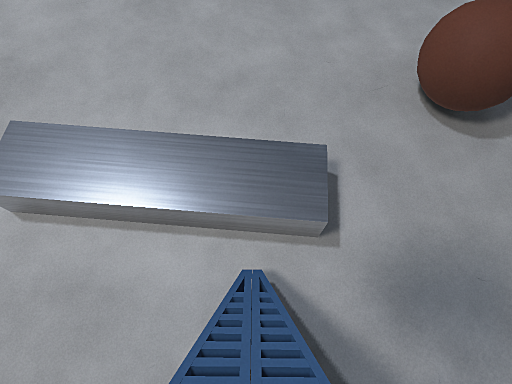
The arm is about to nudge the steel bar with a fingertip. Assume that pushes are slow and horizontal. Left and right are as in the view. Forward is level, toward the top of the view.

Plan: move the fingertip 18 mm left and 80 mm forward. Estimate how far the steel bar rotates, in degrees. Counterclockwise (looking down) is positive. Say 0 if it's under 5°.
33

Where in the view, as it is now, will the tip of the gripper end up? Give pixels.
(221, 144)

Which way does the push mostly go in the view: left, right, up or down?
up

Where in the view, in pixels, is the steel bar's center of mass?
(164, 179)

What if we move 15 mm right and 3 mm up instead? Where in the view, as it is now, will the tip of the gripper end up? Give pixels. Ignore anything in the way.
(282, 284)
